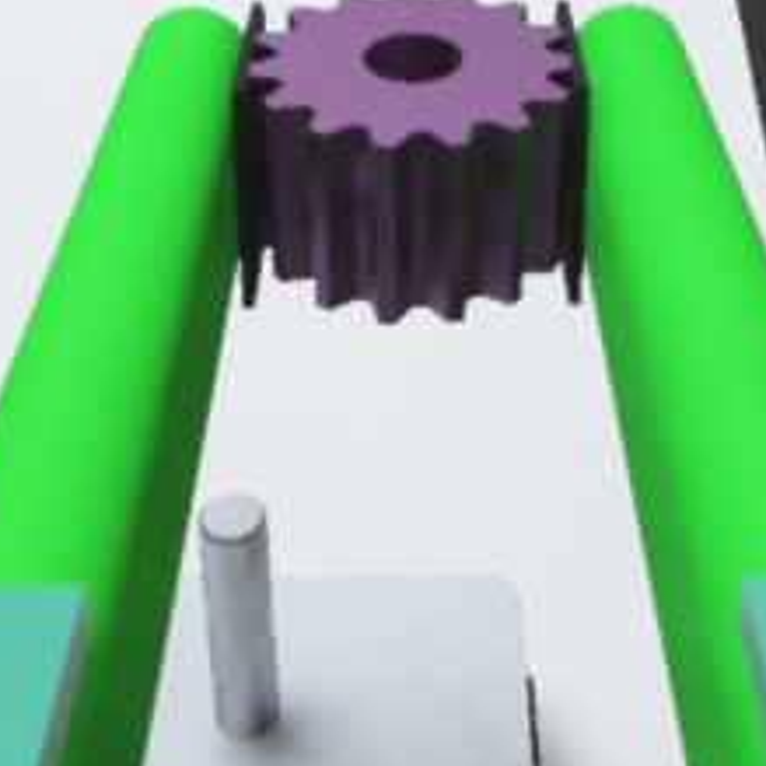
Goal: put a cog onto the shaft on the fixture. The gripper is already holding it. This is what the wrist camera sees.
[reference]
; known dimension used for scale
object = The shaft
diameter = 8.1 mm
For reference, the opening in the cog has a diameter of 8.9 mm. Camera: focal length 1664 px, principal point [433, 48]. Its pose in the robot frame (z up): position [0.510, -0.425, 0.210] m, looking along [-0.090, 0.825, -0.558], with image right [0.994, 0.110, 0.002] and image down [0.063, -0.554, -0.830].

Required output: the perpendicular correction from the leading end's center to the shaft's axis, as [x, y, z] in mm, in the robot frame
[-22.1, 9.1, -0.9]

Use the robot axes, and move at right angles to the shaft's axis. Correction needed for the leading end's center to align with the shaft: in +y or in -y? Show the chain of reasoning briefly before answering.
Move right ≈ -19.8 mm, along [0.98, 0.20, -0.01]
Move away from the camera ≈ 13.4 mm, along [-0.20, 0.98, -0.07]
y: -19.8 × 0.2 + 13.4 × 0.98 = 9.2 mm
Answer: +y

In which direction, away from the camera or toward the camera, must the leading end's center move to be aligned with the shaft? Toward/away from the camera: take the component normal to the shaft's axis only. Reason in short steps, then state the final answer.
Leading end at [412, 227], shaft at [231, 515]
Gap along the axis ≈ 48.7 mm
Pushed straight on, it lands at [414, 594]
Its miss has a component of 91.1 px toward the camera
Scale that way ≈ 6.81 px/mm
Offset = 91.1 / 6.81 = 13.4 mm
Answer: away

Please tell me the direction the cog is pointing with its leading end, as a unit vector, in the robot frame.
[0.00, -0.07, -1.00]

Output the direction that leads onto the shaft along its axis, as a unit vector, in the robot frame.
[0.01, -0.07, -1.00]

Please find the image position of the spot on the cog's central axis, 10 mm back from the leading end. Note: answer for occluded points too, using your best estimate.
[412, 137]

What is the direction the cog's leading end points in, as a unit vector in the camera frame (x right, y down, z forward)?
[-0.01, 0.87, 0.50]
